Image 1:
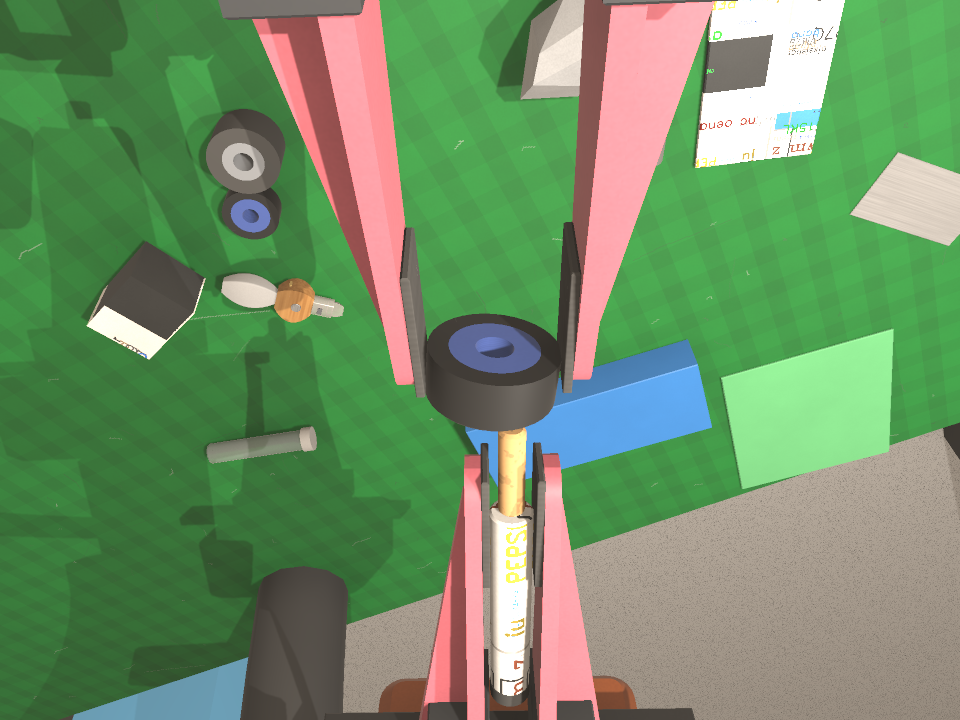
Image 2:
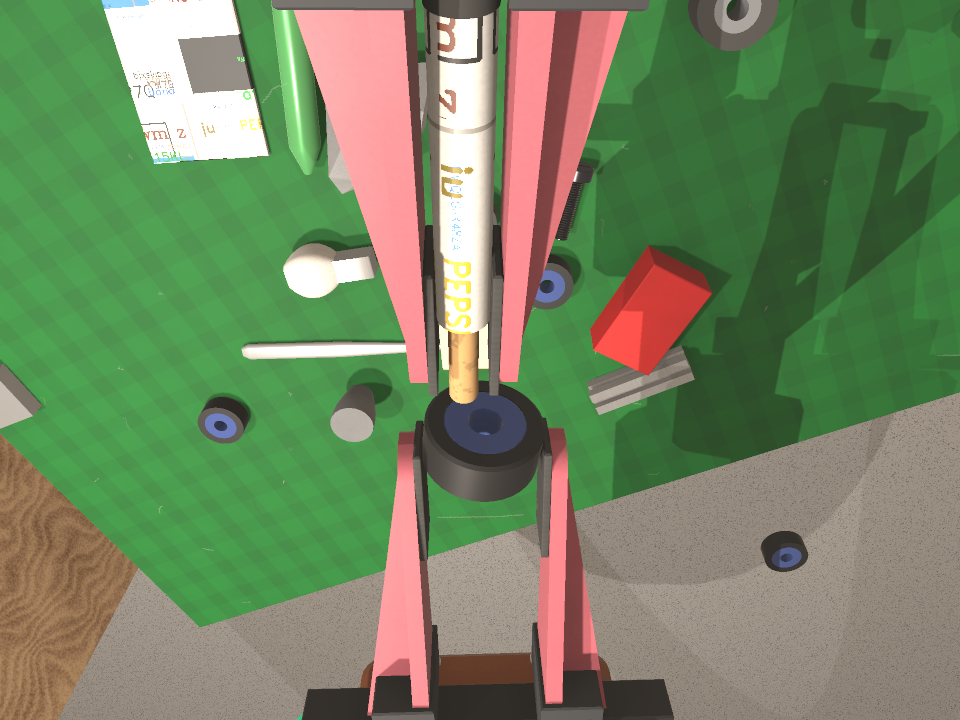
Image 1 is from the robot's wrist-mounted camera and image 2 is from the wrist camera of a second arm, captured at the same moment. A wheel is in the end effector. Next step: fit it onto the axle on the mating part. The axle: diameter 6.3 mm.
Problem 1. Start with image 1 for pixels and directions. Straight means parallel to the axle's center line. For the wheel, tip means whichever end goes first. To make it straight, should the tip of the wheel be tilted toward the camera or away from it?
The tip should be tilted 3° toward the camera.

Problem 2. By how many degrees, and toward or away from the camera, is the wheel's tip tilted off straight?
3 degrees, away from the camera.

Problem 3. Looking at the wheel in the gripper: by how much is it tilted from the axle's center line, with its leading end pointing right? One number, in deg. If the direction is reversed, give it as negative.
-6

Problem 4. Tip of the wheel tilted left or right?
Left

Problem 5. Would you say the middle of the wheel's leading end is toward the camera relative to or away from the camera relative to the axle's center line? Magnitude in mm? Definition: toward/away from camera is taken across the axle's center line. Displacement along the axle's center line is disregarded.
0.2 mm toward

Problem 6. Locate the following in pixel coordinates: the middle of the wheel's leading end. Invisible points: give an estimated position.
(489, 393)

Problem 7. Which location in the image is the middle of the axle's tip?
(512, 428)

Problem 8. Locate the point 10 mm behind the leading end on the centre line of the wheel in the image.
(494, 354)

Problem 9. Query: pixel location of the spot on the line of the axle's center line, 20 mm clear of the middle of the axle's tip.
(512, 349)

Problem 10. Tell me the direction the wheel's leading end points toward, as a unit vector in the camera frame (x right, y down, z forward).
[-0.09, 0.84, 0.54]

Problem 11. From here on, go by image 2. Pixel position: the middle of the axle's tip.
(463, 394)

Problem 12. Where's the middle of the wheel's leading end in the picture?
(485, 421)

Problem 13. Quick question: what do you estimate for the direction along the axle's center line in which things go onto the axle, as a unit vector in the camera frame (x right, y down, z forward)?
[0.01, -0.69, -0.73]

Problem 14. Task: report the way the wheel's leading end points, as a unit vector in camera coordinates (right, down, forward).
[0.11, -0.72, -0.68]

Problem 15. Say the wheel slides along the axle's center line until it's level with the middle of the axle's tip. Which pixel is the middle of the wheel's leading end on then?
(486, 394)

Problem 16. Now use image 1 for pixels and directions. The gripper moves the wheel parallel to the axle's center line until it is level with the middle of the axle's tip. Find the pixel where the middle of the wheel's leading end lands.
(490, 428)

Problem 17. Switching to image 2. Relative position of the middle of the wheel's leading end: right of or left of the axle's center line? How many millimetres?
4.9 mm right

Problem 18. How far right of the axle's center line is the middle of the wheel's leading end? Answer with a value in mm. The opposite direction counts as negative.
4.9
